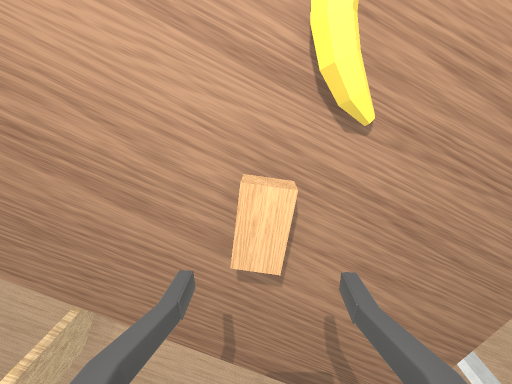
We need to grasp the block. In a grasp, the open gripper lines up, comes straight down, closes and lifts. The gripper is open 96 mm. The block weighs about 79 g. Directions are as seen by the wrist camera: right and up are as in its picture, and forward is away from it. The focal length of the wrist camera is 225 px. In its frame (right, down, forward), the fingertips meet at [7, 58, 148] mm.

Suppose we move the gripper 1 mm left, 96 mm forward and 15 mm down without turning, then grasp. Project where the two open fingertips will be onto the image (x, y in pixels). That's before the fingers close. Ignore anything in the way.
[217, 258] and [305, 259]

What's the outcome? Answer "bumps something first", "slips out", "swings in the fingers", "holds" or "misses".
holds

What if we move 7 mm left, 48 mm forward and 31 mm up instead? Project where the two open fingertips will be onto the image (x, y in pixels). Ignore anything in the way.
[201, 222] and [310, 222]

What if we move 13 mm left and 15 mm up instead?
[174, 257] and [319, 258]

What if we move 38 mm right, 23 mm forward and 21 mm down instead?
[251, 294] and [378, 296]

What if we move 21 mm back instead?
[184, 293] and [353, 296]

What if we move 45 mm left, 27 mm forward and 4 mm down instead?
[146, 270] and [268, 272]

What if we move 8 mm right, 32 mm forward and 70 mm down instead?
[215, 349] and [335, 353]

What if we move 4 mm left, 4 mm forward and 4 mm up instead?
[189, 270] and [331, 272]

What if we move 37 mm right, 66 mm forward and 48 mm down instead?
[251, 302] and [352, 304]
